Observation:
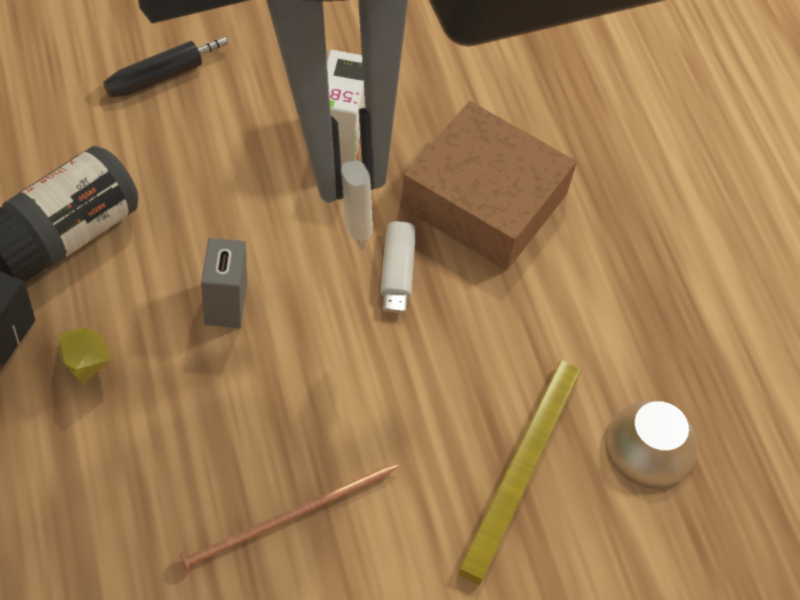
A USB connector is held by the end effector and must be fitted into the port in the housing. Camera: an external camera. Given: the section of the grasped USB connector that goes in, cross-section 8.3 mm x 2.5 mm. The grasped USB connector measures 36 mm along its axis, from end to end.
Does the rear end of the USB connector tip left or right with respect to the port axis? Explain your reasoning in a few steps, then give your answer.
Tip at [359, 241]
30 mm back along its center line: [356, 185]
If it were straight, that would be at [364, 185]
The difference has a component of 8.6 px left
At about 3.22 px/mm, that's 8.6 / 3.22 = 2.7 mm
Its rear end leans asin(2.7 / 30) = 5° that way, so its tip points right
Answer: left
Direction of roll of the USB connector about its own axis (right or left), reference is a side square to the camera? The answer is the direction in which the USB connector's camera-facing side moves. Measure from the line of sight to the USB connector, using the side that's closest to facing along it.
right
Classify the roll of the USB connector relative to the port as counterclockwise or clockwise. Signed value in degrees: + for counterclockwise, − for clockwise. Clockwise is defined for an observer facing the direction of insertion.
28
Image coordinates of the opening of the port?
[223, 261]
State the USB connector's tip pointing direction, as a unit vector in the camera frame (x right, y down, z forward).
[0.01, 0.54, 0.84]
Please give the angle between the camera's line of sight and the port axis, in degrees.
34°
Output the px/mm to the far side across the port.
2.5
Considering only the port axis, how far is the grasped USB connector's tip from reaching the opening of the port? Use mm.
14.8 mm
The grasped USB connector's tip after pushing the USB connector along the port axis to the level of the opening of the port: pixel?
[357, 266]
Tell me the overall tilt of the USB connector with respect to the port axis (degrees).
5°
